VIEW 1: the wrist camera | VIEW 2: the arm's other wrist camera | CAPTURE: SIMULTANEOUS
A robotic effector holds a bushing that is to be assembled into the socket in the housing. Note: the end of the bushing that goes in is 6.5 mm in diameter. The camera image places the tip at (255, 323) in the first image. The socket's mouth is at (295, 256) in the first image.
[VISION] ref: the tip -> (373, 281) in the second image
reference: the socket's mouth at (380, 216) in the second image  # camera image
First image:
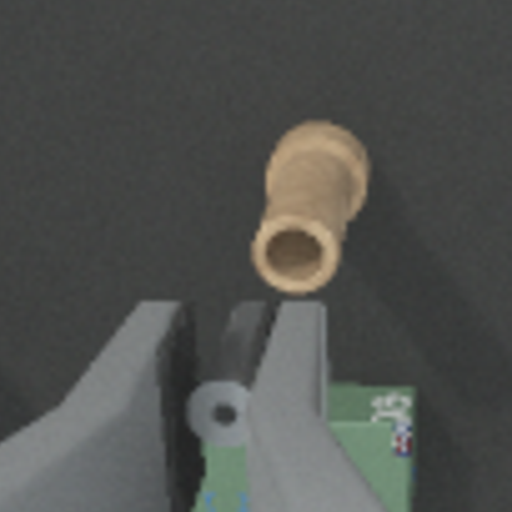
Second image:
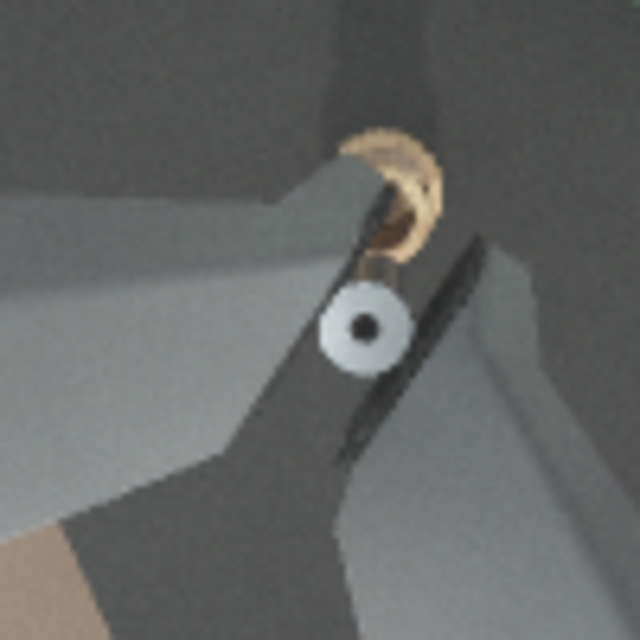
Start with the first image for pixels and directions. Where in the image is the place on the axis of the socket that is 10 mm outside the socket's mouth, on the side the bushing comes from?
(286, 287)
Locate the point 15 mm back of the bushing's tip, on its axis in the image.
(236, 379)
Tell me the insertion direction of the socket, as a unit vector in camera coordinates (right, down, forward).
[0.03, -0.54, 0.84]
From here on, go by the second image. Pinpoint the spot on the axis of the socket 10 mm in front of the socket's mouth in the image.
(379, 226)
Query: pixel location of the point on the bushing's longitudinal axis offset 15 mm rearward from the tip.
(368, 310)
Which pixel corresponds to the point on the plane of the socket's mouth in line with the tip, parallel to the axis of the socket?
(376, 247)
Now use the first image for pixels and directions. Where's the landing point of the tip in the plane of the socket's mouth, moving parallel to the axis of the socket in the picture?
(282, 234)
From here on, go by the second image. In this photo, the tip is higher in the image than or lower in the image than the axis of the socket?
lower
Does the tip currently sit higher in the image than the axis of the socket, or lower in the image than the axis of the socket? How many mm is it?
4 mm lower
